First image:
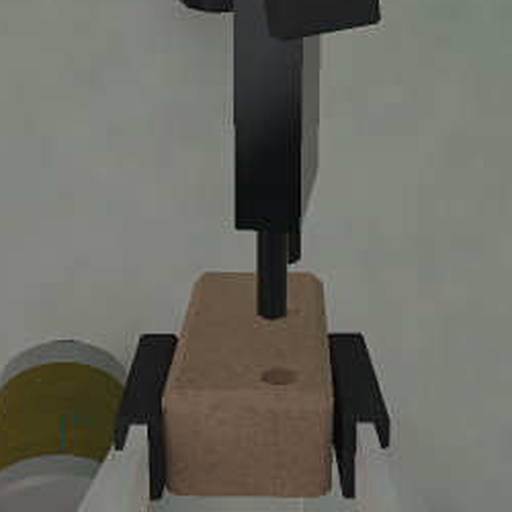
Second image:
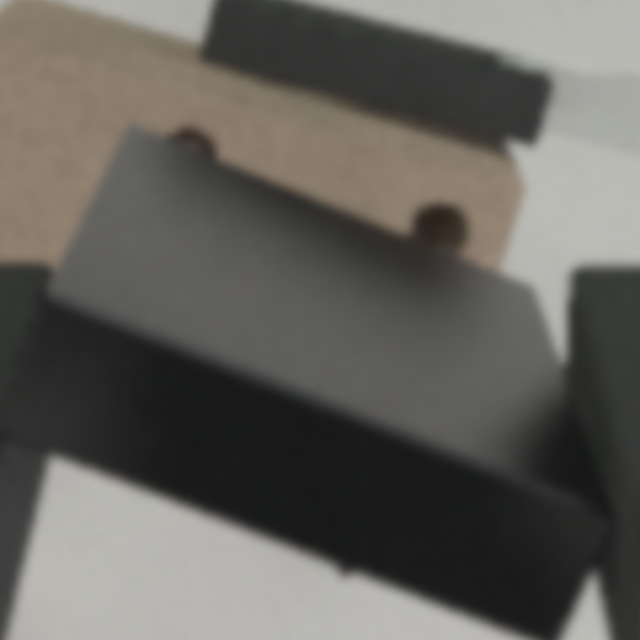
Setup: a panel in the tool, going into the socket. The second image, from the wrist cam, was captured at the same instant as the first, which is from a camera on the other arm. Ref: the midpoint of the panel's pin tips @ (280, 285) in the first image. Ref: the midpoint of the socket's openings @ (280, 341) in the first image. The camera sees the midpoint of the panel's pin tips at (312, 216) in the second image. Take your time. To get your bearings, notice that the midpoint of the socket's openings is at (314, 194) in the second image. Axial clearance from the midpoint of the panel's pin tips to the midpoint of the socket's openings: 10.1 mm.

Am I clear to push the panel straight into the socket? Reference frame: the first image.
No. Roll the panel 5° anticlockwise, as seen from its back end. Then guide it straight in.
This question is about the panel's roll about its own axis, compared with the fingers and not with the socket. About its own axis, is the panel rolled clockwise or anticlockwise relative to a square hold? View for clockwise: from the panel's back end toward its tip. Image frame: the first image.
clockwise
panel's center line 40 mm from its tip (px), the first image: (282, 47)
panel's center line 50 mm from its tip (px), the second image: (308, 361)
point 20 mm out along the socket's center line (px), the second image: (313, 240)
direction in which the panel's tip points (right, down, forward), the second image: [-0.03, -0.12, 0.99]
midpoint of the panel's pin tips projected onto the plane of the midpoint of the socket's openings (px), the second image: (312, 194)
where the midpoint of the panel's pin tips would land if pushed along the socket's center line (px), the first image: (280, 340)
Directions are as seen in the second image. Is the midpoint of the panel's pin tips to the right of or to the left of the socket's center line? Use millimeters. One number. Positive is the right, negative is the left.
-0.1
